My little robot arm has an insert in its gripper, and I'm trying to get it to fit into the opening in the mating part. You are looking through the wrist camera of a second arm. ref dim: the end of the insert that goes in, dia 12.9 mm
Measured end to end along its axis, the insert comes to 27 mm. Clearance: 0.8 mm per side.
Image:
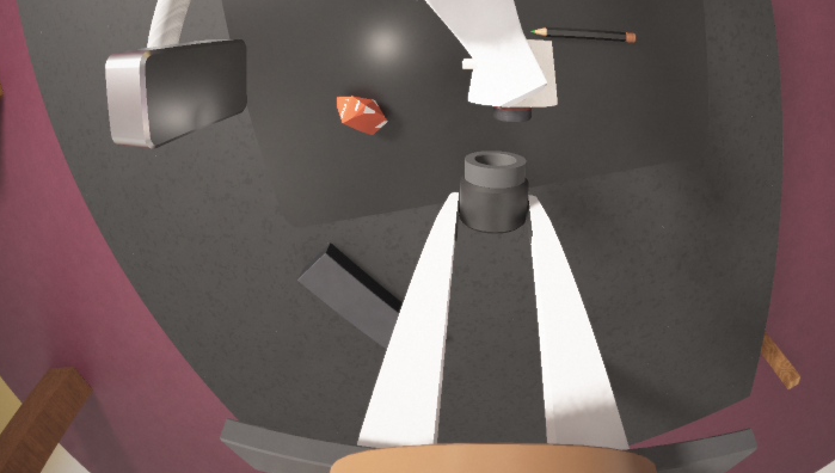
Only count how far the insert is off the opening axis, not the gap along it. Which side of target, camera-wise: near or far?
Near.
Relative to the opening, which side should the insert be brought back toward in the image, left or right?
Left
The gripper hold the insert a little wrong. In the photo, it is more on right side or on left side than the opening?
Right side
